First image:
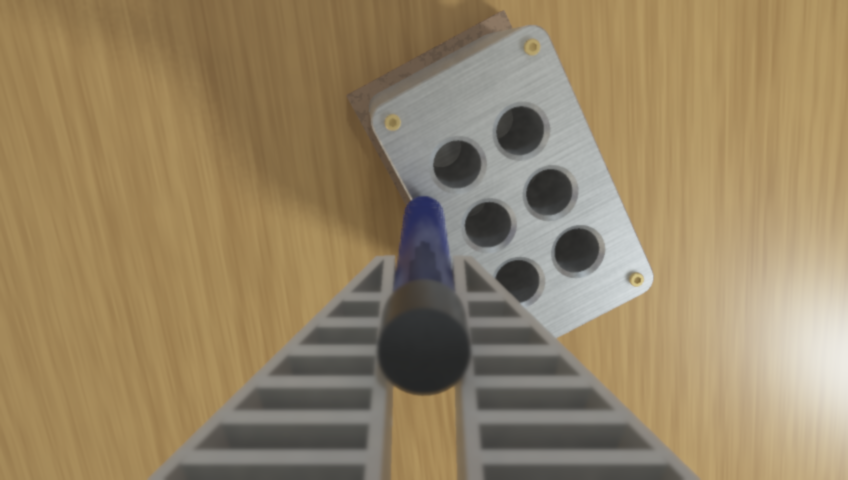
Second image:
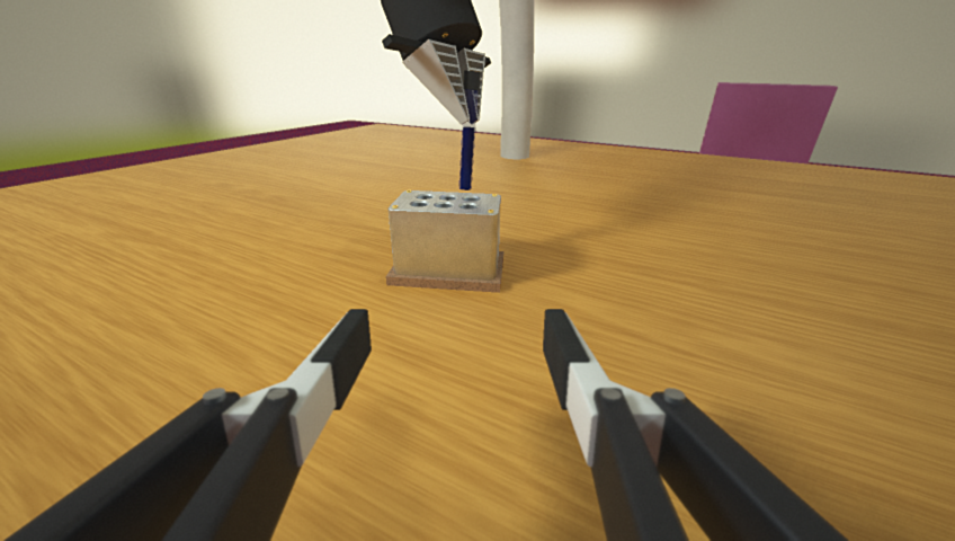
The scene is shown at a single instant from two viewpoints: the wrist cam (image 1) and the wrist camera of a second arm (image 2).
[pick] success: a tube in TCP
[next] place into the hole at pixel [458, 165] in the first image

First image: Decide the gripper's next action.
Tilt the tube's rear end 5.3° right, pivoting on its tip. Shift the tube 9.5 mm right and 12.6 mm up in the image. Then push it straight in.

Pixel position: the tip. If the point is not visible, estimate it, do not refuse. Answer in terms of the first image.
[423, 214]

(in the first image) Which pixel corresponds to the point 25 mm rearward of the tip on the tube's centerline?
[423, 238]

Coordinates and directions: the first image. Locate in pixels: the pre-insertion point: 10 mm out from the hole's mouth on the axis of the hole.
[463, 171]

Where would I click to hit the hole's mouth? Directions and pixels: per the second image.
[471, 198]

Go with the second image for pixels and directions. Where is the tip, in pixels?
[465, 188]

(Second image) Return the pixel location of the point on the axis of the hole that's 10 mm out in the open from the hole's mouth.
[471, 186]

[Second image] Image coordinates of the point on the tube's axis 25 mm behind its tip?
[467, 158]

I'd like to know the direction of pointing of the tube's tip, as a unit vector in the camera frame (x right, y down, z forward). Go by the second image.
[-0.07, 0.91, 0.40]

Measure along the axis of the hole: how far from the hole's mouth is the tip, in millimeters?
3.5 mm

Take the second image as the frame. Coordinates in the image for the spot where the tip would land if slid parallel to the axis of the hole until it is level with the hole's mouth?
[465, 193]

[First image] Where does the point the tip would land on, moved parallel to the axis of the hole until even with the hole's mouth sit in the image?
[422, 212]

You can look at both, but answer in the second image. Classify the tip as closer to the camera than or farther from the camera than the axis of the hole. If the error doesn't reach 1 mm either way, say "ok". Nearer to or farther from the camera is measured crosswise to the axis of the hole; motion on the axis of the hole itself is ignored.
Farther
